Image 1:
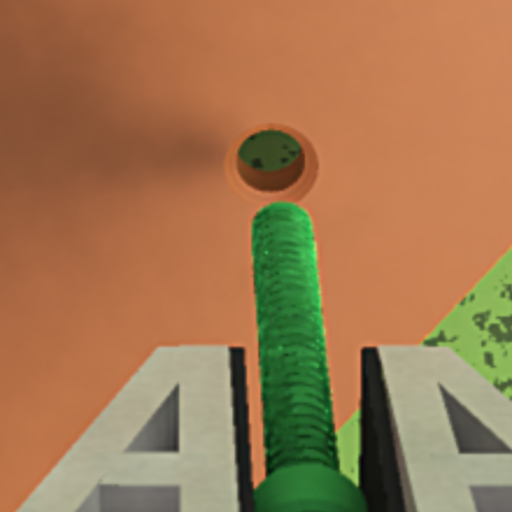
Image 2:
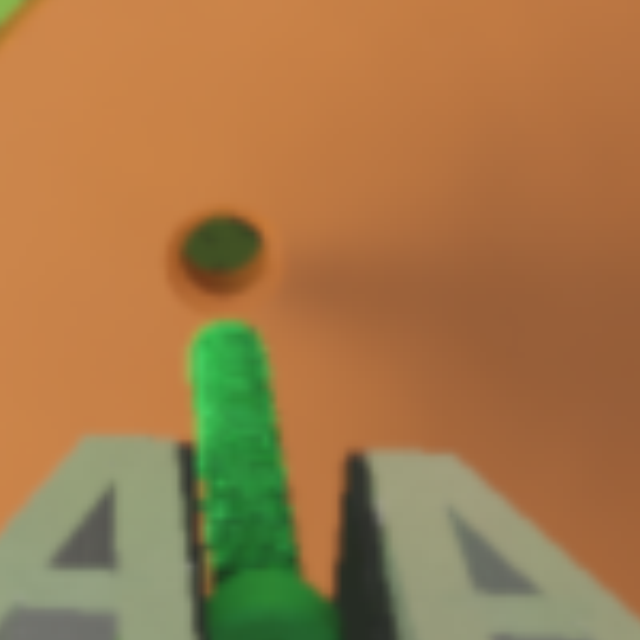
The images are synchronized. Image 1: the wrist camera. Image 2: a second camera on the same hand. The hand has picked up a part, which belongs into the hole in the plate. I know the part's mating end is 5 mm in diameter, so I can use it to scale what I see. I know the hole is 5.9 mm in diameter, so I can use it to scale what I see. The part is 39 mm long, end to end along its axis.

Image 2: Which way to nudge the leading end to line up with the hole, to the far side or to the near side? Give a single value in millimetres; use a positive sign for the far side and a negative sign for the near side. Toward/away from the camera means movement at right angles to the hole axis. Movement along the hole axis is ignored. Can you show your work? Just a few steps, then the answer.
Image 2: leading end at (227, 353), hole at (225, 262)
Image 1: leading end at (281, 227), hole at (270, 166)
Let g be the gap along the axis, d the offset away from image 2's camera, and s the offset to the right in image 2
s ≈ -0.5 mm
In image 2 it looks 5.5 mm out along the axis: 0.4 g + 0.91 d = 5.5
In image 1 it looks 4.7 mm out along the axis: 0.46 g - 0.89 d + 0.08 s = 4.7
Solving: g = 11.9 mm, d = 0.8 mm
=> -0.8

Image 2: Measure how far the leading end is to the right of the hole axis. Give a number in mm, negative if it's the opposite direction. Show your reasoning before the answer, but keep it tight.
Leading end at (227, 353), hole at (225, 262)
Gap along the axis ≈ 11.9 mm
Pushed straight in, it lands at (219, 274)
Its miss has a component of 7.4 px left
Scale that way ≈ 15.23 px/mm
Offset = 7.4 / 15.23 = 0.5 mm
=> -0.5

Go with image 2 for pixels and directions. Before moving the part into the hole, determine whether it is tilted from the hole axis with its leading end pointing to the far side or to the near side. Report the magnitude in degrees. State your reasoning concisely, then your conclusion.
If it were straight, the part would be seen about 26° from end-on
It's seen about 24° from end-on
Its tail end leans 26 - 24 = 2° to the near side, so its leading end points to the far side
=> Far side, 2°
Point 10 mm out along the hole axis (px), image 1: (276, 225)
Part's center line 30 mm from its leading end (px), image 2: (258, 593)
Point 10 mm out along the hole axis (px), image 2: (232, 328)
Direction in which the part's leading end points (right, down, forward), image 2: [0.01, -0.19, 0.98]
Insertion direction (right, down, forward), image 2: [0.01, -0.23, 0.97]
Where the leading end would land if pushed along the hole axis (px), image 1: (275, 157)
